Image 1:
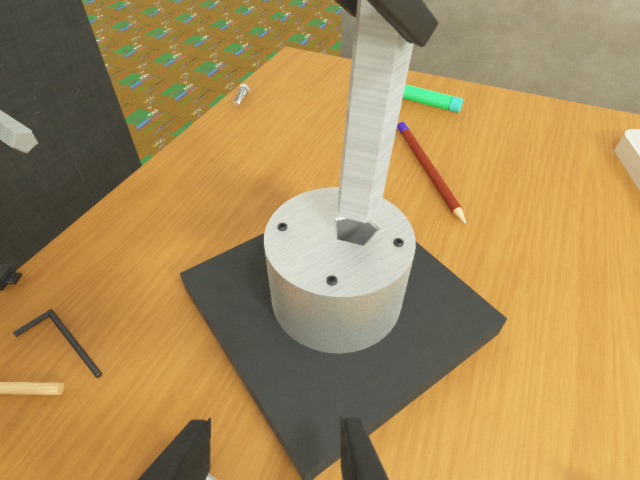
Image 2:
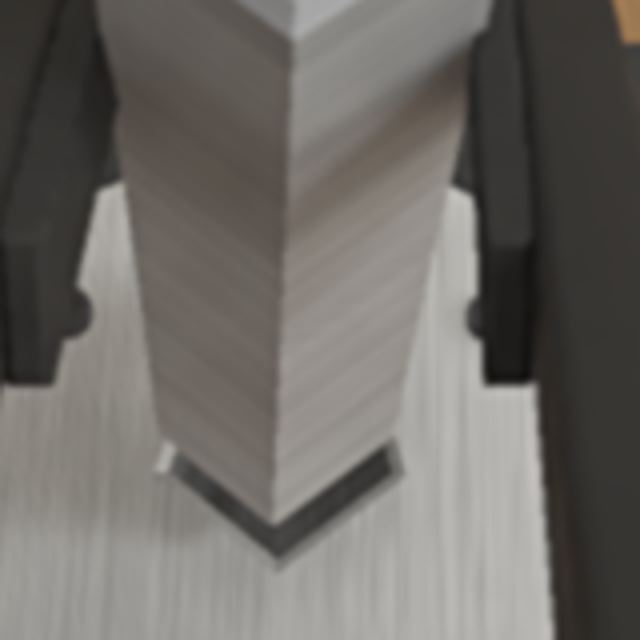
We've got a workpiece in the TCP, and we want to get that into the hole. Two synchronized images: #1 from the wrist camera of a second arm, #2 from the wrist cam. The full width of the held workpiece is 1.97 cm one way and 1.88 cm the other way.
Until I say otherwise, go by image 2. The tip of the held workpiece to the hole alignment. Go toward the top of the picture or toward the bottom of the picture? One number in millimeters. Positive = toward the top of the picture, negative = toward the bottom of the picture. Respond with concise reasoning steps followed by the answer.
Leading end at [276, 398], hole at [281, 431]
Gap along the axis ≈ 12.3 mm
Pushed straight in, it lands at [281, 430]
Its miss has a component of 1.0 px toward the top of the picture
Scale that way ≈ 11.71 px/mm
Offset = 1.0 / 11.71 = 0.1 mm
=> -0.1
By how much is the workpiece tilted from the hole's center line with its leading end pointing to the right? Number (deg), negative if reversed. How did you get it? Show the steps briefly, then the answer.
Leading end at [276, 398]
50 mm back along its center line: [284, 215]
If it were straight, that would be at [250, 226]
The difference has a component of 33.6 px to the right
At about 14.92 px/mm, that's 33.6 / 14.92 = 2.3 mm
Its tail end leans asin(2.3 / 50) = 3° that way, so its leading end points to the left
=> -3
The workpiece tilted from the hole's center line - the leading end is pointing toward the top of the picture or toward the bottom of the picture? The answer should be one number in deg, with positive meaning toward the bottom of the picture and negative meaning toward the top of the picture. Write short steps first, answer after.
Leading end at [276, 398]
50 mm back along its center line: [284, 215]
If it were straight, that would be at [250, 226]
The difference has a component of 10.9 px toward the top of the picture
At about 14.94 px/mm, that's 10.9 / 14.94 = 0.7 mm
Its tail end leans asin(0.7 / 50) = 1° that way, so its leading end points toward the bottom of the picture
=> +1
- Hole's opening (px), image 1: [355, 228]
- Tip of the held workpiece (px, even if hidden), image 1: [356, 209]
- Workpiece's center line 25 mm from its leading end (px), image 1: [363, 164]
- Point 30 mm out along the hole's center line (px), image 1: [359, 177]
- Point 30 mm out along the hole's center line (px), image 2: [269, 347]
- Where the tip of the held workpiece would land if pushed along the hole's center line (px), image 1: [355, 228]
